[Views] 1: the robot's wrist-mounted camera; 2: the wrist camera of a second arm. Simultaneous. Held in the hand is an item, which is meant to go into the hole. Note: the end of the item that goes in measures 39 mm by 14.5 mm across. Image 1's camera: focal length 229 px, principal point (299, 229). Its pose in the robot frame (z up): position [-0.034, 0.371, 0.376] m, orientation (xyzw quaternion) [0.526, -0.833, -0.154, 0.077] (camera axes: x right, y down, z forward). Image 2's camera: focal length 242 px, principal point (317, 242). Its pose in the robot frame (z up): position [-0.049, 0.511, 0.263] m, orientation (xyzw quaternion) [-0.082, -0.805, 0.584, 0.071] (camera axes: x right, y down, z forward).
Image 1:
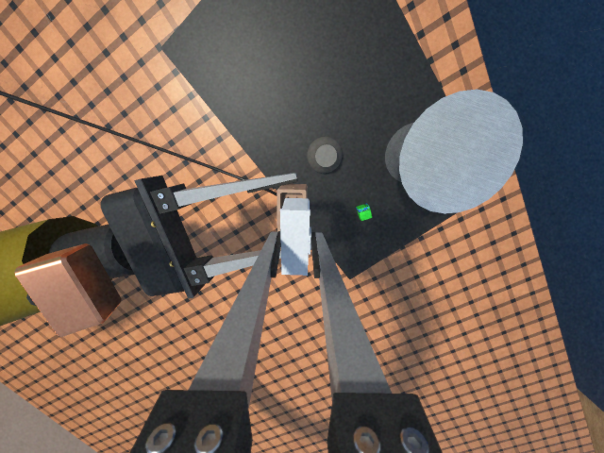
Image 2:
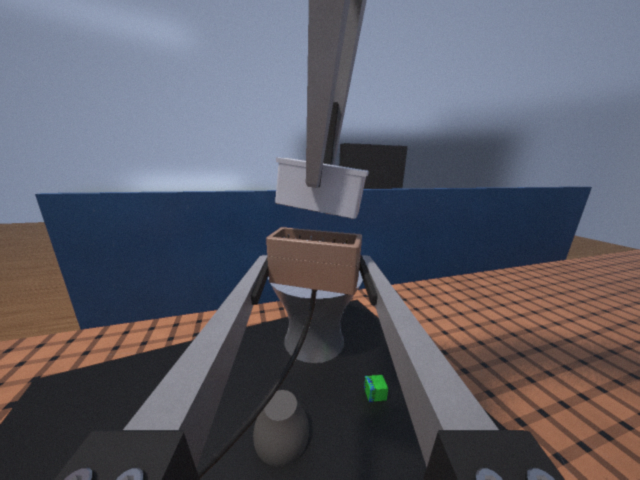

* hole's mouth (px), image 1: (291, 221)
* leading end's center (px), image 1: (296, 228)
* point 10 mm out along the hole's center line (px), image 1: (289, 226)
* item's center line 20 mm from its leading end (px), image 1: (294, 244)
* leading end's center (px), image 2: (317, 208)
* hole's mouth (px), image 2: (315, 235)
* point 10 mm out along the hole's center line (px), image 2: (315, 215)
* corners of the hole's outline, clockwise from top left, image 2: (271, 236), (283, 228), (357, 235), (354, 244)
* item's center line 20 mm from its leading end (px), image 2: (323, 165)
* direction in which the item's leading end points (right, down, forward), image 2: [-0.14, 0.93, 0.34]
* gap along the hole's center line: 12.6 mm
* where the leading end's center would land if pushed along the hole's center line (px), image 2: (317, 233)
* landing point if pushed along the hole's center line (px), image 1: (298, 221)
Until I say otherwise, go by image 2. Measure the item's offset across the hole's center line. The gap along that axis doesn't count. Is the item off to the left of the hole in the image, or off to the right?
It's off to the right.
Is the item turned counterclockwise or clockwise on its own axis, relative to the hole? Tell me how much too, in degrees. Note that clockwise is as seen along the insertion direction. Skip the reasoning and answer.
0°
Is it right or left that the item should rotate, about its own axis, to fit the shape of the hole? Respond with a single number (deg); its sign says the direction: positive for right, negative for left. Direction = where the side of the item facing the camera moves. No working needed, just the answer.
0
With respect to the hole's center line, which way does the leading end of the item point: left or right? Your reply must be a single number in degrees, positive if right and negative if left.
-7
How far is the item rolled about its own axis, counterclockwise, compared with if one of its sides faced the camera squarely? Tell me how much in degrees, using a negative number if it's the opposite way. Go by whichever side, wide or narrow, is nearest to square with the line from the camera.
-13
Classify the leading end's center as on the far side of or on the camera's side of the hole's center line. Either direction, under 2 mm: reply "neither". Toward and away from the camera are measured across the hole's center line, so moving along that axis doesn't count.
far side
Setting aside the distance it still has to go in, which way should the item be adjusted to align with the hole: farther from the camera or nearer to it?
Nearer
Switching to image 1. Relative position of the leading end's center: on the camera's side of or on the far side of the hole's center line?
camera's side
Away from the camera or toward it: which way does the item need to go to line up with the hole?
away
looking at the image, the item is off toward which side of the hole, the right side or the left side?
the right side
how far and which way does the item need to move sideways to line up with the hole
4.5 mm left
